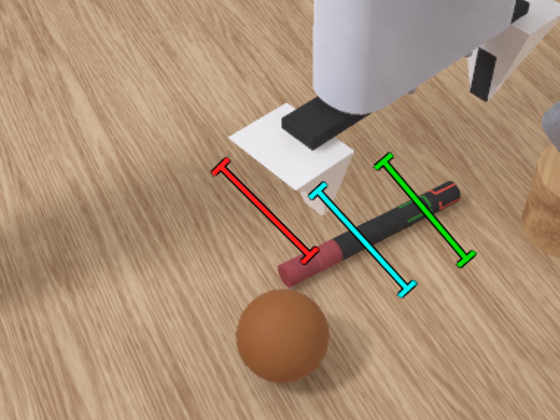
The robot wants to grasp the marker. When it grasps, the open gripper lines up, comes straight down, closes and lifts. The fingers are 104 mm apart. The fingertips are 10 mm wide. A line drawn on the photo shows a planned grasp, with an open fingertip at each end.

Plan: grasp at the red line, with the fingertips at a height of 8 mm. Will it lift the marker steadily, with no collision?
No
